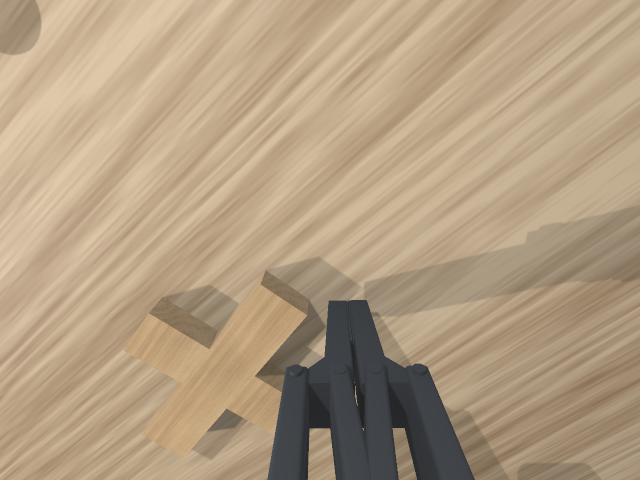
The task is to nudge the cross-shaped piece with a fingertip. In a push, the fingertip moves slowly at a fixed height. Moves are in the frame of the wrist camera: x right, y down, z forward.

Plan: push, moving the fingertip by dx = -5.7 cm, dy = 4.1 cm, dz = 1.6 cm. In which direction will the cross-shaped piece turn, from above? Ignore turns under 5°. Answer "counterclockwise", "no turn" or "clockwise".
clockwise
